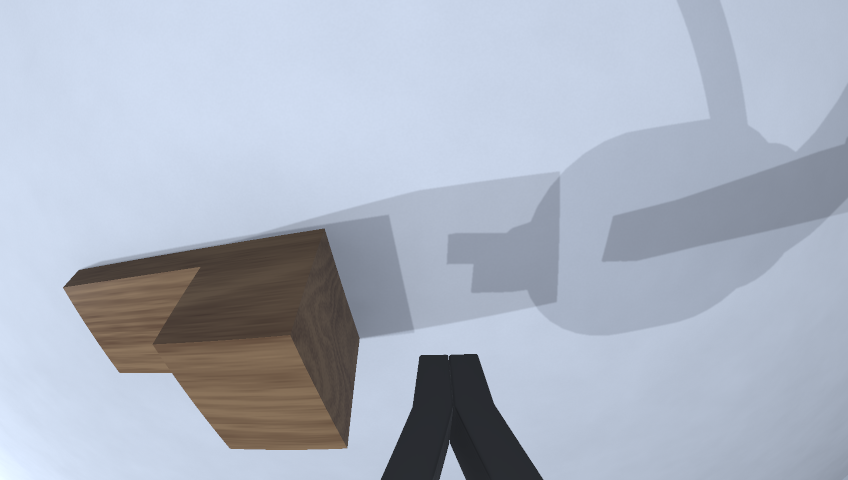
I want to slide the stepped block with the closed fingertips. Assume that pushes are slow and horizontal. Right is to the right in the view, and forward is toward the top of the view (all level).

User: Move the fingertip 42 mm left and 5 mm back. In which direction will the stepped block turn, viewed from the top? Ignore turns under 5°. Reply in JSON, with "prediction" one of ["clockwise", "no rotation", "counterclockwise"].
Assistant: {"prediction": "no rotation"}

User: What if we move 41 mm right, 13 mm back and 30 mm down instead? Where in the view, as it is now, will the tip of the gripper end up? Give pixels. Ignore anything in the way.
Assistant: [553, 331]

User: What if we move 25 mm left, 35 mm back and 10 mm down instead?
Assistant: [369, 420]

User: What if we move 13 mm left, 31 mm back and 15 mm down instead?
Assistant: [403, 402]
